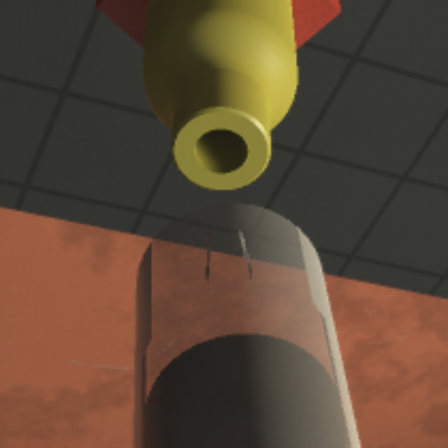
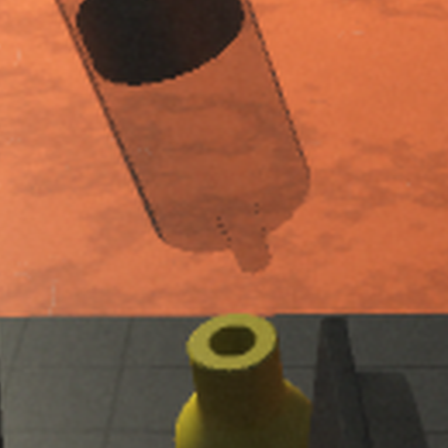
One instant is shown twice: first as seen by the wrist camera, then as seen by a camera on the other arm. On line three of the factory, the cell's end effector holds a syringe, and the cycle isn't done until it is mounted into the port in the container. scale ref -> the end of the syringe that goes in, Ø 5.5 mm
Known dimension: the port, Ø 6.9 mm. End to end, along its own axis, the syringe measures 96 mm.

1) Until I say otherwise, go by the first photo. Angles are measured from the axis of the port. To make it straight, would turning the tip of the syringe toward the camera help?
Yes
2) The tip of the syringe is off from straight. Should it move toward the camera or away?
toward
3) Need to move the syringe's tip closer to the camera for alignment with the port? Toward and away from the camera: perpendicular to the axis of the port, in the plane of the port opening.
Yes
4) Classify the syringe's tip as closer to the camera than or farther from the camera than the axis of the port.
Farther
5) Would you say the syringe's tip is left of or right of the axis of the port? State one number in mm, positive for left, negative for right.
0
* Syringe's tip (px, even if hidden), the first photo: [225, 240]
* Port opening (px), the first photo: [221, 151]
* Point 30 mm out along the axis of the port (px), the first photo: [222, 306]
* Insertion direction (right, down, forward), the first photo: [-0.06, -0.70, 0.71]
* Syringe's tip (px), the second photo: [255, 262]
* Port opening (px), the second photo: [232, 340]
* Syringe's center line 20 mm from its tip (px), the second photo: [211, 147]
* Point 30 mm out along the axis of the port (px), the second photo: [204, 164]
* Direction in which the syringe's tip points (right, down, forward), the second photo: [0.33, 0.74, 0.59]
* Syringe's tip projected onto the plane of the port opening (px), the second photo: [265, 327]
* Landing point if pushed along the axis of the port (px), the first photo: [224, 184]
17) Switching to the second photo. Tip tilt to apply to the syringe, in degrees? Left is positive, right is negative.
+11°
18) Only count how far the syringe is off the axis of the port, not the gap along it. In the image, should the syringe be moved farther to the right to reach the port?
No
